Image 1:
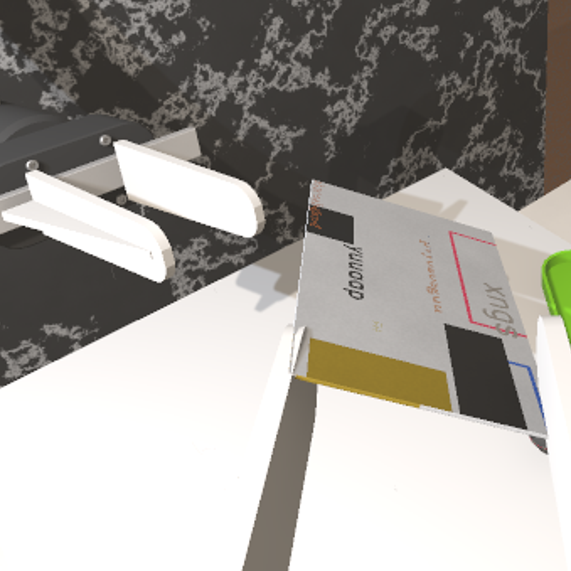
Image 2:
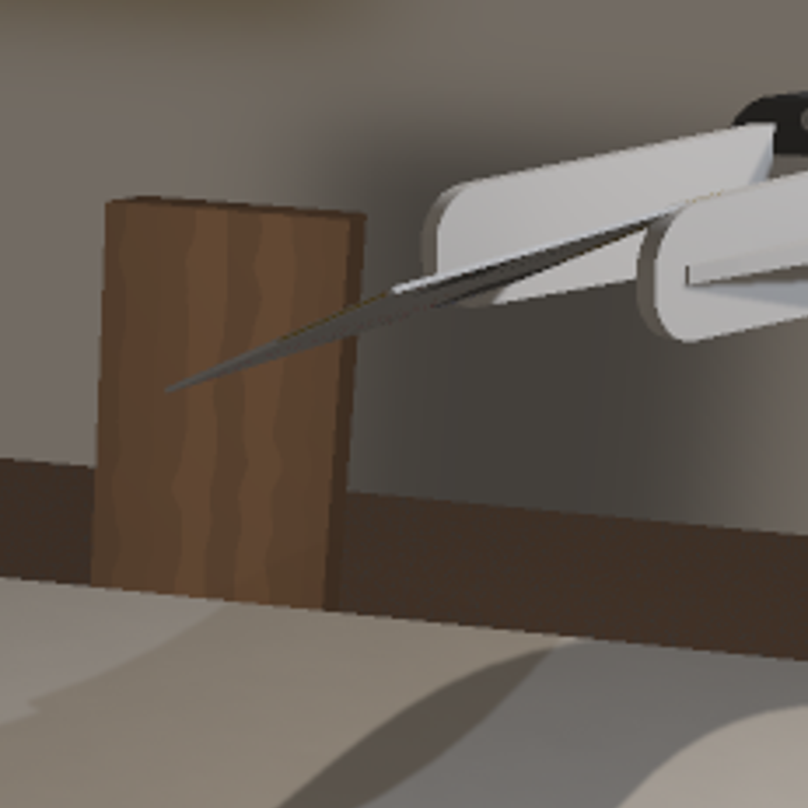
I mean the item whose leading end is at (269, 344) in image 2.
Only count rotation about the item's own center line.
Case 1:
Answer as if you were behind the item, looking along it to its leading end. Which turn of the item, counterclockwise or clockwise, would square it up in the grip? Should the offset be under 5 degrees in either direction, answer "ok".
Counterclockwise

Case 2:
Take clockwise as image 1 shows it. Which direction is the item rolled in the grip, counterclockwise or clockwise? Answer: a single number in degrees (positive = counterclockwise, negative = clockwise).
-23

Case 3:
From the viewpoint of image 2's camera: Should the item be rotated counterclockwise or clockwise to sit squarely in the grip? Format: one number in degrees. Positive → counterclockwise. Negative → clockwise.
-23
